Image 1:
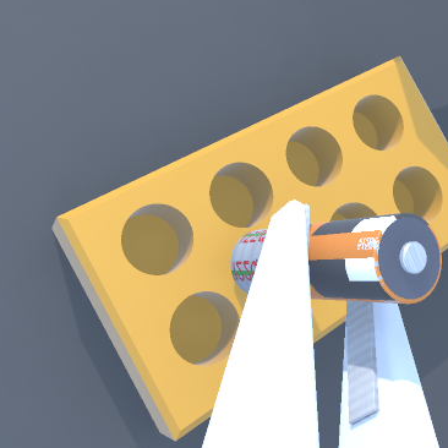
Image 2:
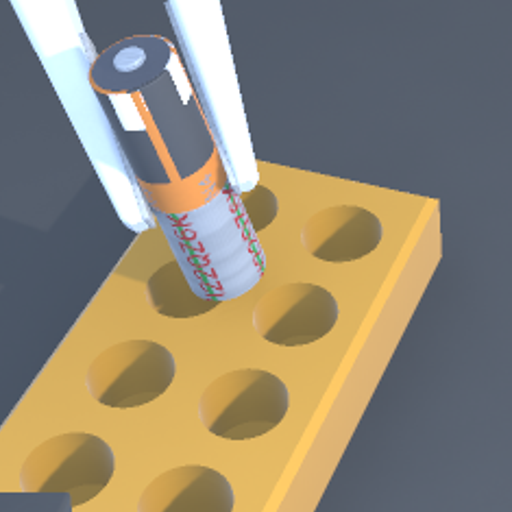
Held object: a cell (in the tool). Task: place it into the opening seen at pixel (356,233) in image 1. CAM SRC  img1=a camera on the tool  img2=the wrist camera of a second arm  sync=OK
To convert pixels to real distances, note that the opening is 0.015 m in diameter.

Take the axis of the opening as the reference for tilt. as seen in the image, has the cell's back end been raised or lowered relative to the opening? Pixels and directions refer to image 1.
it's been lowered.
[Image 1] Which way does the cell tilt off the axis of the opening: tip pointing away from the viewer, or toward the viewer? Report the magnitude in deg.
Toward, 7 deg
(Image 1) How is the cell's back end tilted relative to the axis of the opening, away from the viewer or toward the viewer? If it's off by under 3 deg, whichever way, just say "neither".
Away
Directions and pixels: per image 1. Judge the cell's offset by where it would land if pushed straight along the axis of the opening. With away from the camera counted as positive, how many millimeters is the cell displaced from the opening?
-26.3 mm
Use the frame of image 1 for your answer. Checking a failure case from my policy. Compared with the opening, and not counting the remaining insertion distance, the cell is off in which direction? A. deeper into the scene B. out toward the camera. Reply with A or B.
B
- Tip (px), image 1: (259, 262)
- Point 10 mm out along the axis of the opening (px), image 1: (377, 226)
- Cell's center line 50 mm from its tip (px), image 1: (410, 257)
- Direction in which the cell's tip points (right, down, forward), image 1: [-0.57, 0.16, 0.81]
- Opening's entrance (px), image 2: (130, 373)
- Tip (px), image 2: (228, 271)
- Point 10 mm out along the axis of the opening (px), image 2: (120, 333)
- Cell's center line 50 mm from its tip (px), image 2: (131, 62)
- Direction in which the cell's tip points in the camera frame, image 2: [0.21, 0.71, 0.68]
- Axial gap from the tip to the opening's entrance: 1.3 mm
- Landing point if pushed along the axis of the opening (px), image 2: (229, 276)
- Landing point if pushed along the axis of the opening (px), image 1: (257, 263)
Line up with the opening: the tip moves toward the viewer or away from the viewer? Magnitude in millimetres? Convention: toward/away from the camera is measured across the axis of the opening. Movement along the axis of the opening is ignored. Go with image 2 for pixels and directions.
Toward, 17.1 mm
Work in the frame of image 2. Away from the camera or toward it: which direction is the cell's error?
Away from the camera.
